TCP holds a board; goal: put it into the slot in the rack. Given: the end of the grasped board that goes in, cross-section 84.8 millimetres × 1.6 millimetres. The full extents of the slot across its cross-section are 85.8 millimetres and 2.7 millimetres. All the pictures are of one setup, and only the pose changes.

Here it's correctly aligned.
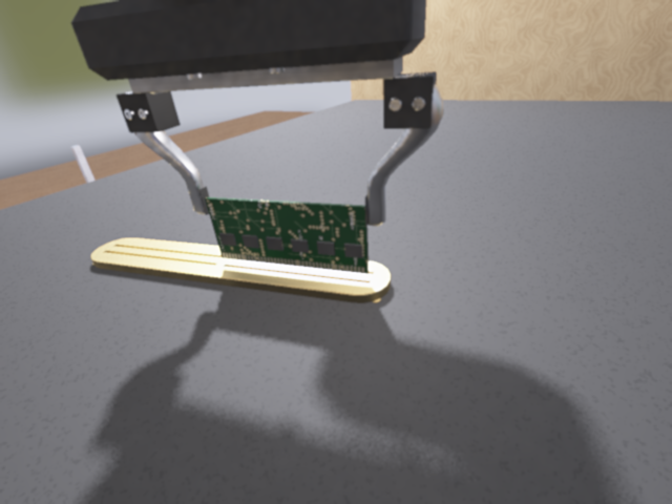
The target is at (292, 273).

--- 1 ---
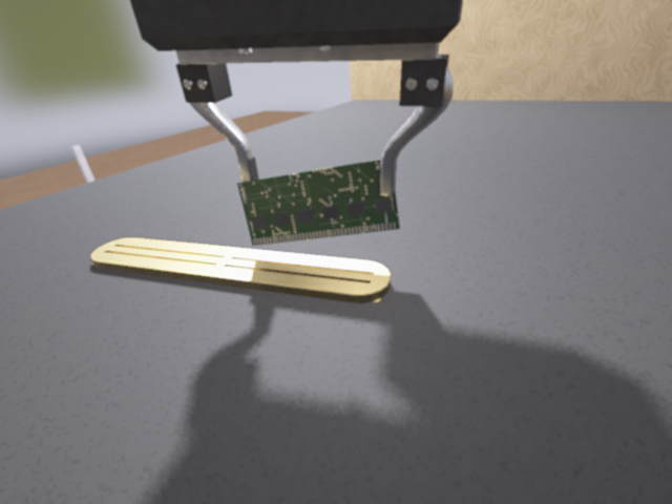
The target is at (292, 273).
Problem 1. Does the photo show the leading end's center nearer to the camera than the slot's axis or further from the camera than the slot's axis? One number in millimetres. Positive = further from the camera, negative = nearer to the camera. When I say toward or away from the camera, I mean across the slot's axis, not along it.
10.8

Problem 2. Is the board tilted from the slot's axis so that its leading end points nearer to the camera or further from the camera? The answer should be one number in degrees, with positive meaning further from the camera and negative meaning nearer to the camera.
-15

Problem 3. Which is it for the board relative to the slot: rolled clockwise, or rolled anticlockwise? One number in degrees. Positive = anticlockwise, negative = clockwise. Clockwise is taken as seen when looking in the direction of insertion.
6

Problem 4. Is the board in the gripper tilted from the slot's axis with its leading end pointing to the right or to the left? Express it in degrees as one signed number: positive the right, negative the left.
4

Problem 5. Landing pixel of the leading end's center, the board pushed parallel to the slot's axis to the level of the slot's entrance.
(324, 258)

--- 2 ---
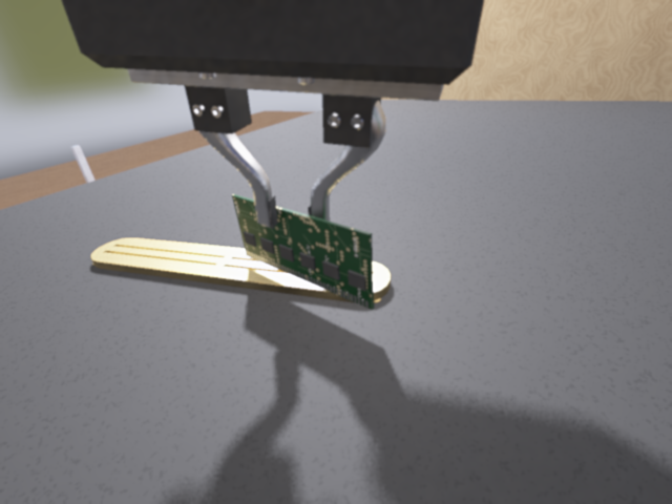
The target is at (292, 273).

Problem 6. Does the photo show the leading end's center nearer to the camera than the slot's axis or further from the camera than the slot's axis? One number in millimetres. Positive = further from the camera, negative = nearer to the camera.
-15.2

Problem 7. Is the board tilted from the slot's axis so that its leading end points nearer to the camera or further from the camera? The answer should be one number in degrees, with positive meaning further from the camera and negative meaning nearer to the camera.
0

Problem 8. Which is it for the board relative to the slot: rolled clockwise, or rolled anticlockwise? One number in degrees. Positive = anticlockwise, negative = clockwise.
-21

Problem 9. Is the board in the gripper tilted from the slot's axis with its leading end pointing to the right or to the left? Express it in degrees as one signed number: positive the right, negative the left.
0

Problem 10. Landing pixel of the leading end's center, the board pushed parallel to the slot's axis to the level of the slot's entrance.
(303, 287)

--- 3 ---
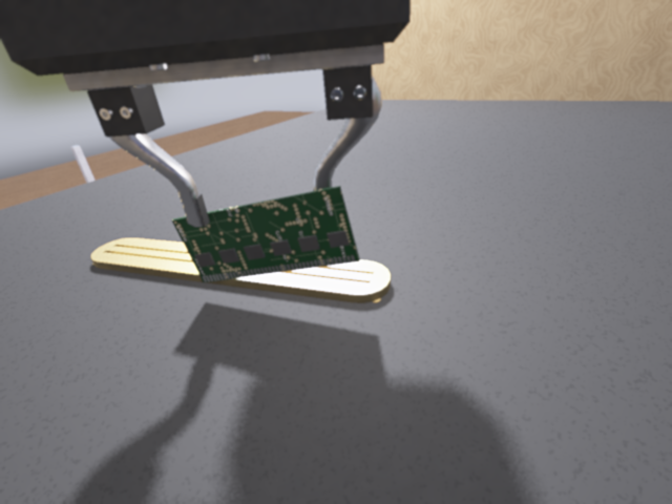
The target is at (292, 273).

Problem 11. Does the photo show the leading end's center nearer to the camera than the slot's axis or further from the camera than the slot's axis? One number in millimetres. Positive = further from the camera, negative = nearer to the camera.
-12.3

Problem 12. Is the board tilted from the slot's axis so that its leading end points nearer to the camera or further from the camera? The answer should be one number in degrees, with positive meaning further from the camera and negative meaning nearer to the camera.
-6

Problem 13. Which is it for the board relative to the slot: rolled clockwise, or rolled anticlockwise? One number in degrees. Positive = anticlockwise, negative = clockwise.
7

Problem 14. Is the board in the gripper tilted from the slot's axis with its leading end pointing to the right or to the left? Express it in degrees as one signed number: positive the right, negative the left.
9

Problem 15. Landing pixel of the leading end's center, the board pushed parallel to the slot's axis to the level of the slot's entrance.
(279, 288)

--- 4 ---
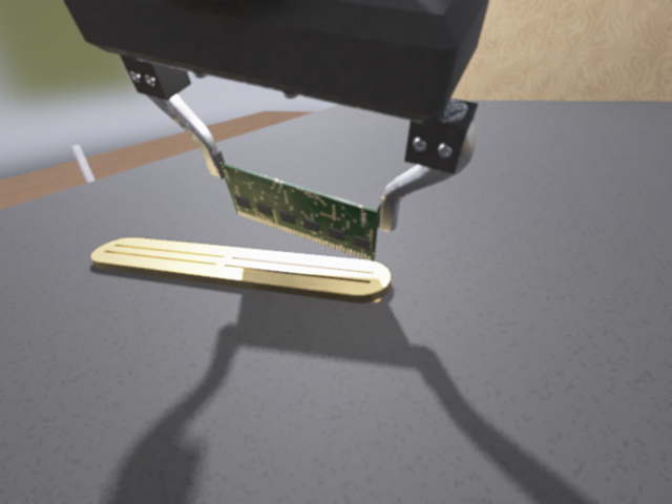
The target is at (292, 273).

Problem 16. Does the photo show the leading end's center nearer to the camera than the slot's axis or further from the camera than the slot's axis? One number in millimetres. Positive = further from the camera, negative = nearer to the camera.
12.0

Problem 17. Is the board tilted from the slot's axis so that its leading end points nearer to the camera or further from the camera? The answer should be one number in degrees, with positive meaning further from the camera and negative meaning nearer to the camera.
22

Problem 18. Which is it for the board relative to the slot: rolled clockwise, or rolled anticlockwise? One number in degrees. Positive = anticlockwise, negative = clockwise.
-9

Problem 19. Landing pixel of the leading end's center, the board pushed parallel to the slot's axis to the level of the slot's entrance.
(305, 259)

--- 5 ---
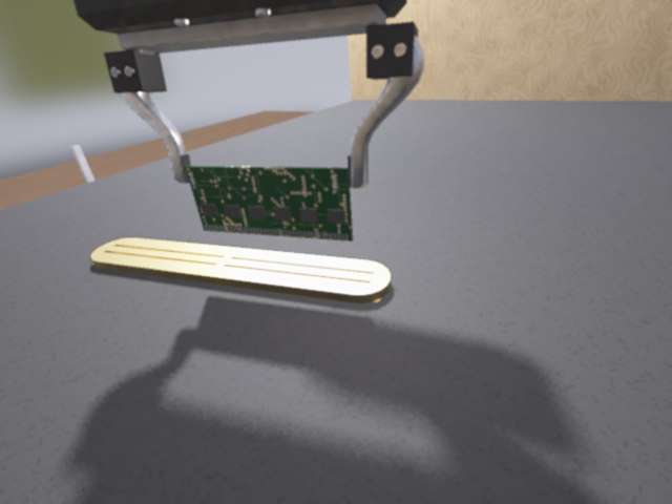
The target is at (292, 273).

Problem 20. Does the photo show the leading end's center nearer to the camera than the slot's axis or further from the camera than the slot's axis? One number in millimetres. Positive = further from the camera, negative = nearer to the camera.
6.5

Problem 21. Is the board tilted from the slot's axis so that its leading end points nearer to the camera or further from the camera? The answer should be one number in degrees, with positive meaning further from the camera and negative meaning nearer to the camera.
0

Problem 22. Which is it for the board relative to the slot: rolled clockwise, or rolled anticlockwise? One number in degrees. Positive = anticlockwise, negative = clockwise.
1

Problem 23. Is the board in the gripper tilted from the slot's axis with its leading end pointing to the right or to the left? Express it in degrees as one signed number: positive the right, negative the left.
0

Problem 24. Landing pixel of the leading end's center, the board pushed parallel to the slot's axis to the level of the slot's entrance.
(280, 268)

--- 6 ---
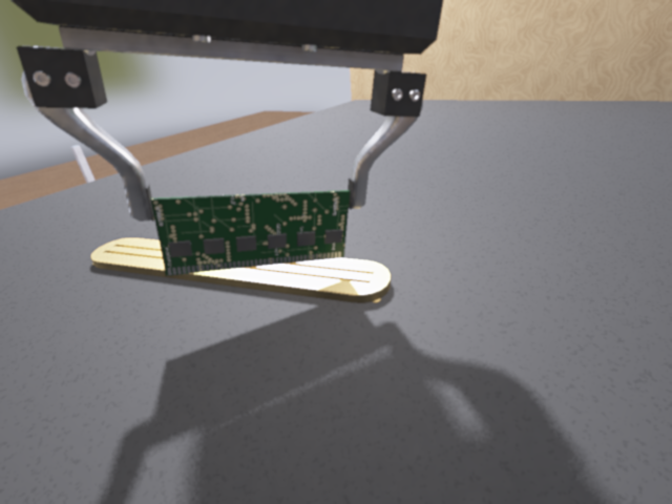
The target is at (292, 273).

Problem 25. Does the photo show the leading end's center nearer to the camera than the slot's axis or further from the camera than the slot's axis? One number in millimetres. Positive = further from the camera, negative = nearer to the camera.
-10.4

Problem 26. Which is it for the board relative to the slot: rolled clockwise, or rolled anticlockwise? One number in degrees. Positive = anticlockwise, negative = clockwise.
35

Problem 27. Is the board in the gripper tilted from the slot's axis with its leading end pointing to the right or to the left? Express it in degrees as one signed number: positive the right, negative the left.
-8

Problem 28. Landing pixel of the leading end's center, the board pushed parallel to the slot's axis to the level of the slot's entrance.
(266, 289)

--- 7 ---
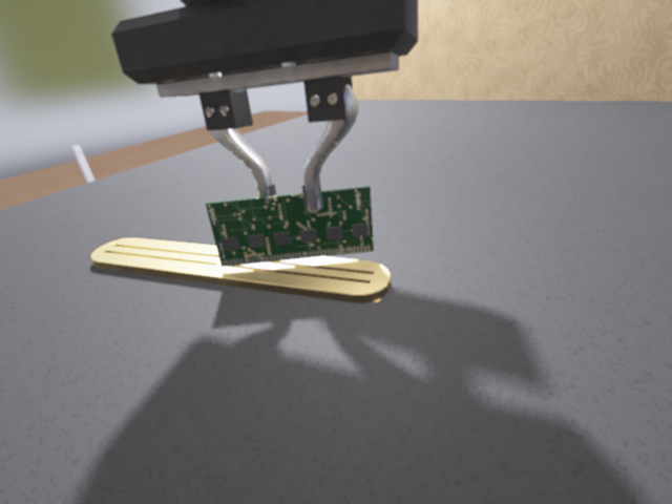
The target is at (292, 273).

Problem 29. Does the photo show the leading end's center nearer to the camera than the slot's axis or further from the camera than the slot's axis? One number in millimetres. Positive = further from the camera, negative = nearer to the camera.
8.4

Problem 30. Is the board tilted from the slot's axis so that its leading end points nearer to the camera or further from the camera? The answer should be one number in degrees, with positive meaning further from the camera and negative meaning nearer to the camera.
-7

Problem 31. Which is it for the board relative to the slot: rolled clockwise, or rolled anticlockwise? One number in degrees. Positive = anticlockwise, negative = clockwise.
21

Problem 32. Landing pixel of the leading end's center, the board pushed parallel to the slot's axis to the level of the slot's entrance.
(298, 263)
